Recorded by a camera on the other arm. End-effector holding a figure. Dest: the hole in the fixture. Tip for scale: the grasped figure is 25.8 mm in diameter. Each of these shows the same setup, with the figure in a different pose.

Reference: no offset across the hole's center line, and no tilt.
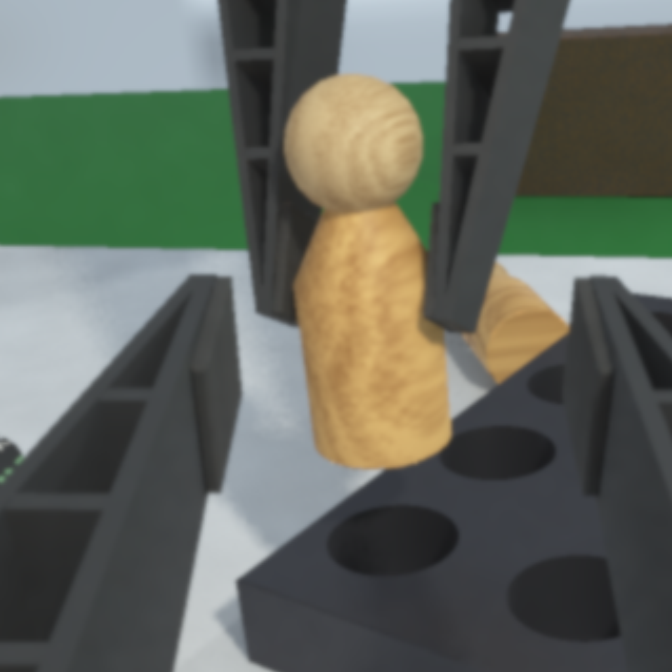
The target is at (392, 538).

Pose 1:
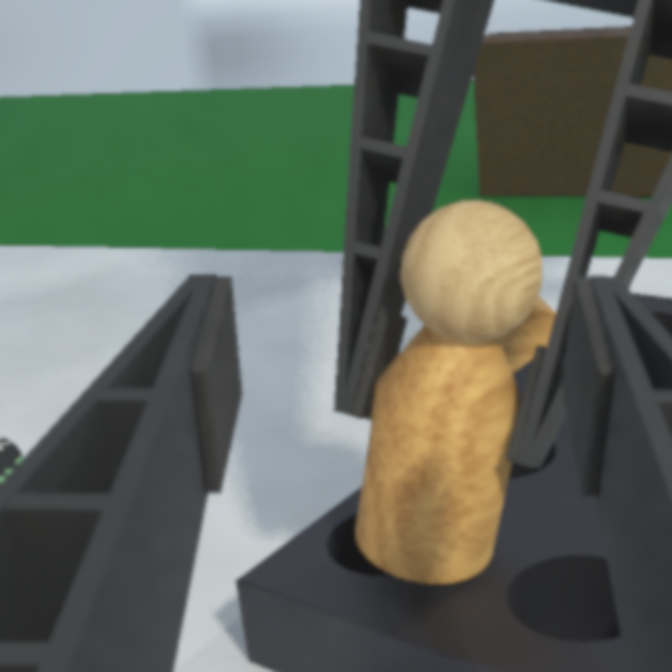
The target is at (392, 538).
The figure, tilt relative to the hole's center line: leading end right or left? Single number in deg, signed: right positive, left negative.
-12.1
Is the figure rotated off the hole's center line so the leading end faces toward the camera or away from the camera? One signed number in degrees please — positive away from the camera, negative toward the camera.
5.6
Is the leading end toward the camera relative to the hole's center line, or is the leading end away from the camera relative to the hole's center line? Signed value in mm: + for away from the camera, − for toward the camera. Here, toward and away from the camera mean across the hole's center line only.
-7.6
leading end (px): (423, 540)

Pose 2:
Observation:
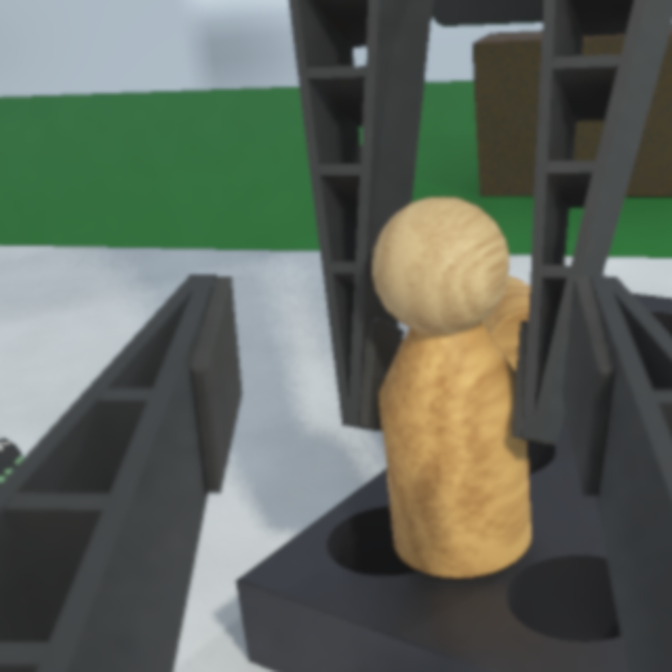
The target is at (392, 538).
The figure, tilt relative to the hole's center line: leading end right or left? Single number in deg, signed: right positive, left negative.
0.5
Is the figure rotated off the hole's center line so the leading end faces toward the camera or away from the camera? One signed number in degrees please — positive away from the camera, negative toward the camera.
2.0
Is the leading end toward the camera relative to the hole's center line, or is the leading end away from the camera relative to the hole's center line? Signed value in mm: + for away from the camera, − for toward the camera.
-4.8
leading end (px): (462, 538)

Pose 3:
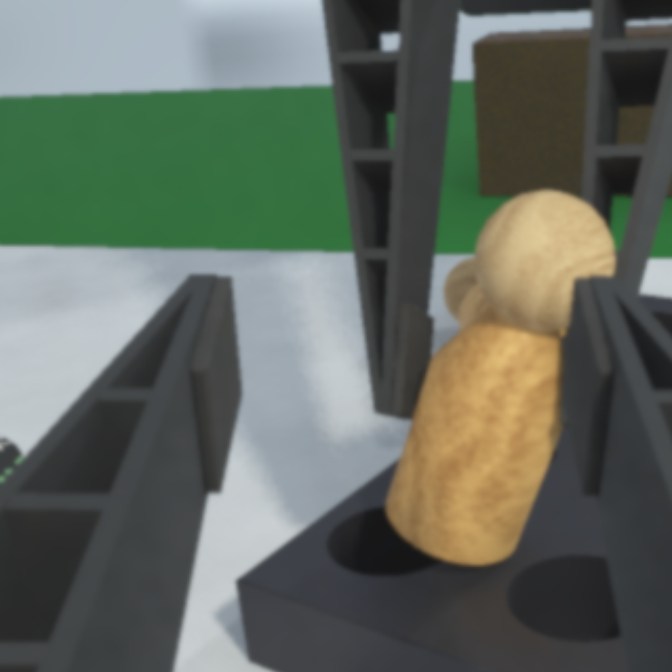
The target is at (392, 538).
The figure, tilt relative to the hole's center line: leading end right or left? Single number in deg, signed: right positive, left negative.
-19.6
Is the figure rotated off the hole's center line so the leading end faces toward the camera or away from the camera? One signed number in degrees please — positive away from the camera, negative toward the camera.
5.6
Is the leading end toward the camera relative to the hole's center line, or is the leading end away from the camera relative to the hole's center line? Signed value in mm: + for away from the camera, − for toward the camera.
-4.4
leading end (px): (451, 521)
